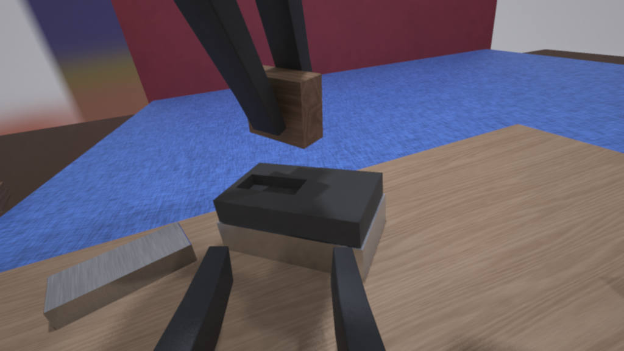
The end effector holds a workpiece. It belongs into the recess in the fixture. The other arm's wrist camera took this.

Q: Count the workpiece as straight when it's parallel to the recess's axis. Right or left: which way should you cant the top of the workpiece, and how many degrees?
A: Left, 4 degrees

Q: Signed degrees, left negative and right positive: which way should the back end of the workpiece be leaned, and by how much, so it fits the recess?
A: -4°

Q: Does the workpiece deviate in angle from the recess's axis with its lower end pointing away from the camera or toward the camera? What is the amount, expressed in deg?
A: 6 deg away

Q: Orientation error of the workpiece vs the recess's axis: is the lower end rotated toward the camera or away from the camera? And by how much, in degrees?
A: 6 deg away

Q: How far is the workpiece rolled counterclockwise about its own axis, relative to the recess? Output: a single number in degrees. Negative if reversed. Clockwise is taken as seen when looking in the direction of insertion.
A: -13

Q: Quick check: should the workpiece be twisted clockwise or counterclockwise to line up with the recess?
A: counterclockwise

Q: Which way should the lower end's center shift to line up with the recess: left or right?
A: Left

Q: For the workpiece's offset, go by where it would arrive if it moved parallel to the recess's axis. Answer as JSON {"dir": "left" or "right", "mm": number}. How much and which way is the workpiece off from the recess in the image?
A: {"dir": "right", "mm": 15}

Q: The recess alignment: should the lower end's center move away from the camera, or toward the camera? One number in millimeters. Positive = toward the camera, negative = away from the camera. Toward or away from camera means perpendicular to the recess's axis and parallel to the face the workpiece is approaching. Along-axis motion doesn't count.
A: -6
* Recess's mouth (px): (271, 183)
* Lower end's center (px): (285, 135)
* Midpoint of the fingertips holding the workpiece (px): (286, 111)
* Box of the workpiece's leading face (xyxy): [250, 123, 322, 149]
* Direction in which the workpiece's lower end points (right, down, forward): [0.04, 0.84, 0.53]
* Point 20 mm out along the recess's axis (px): (265, 156)
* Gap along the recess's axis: 34 mm
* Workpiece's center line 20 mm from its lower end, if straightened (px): (279, 102)
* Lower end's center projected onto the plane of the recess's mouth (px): (293, 183)
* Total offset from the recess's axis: 16 mm
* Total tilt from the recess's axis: 7 deg
